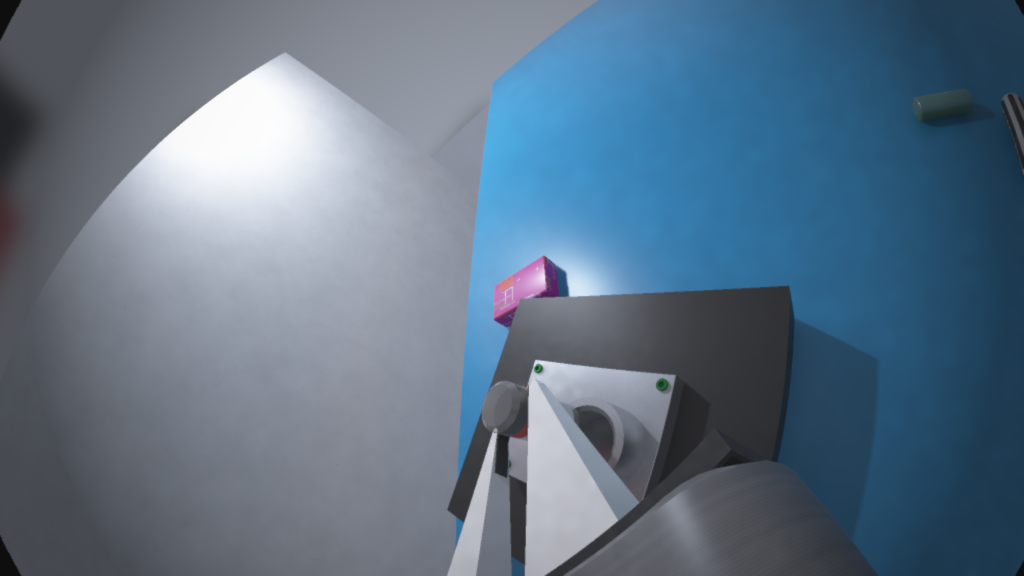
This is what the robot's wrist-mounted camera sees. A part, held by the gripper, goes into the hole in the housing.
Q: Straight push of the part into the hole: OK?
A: No. Move the part 4.5 mm down in the image and 10.8 mm toward the camera. Then push it straight in.
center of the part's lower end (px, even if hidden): [563, 425]
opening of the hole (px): [582, 441]
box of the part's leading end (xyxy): [548, 408, 578, 443]
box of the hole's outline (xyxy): [555, 409, 611, 473]
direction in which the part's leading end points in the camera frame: [0.68, 0.44, 0.58]
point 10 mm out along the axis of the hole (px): [568, 437]
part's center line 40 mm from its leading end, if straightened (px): [499, 404]
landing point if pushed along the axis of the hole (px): [566, 426]
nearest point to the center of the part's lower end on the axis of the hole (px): [579, 440]
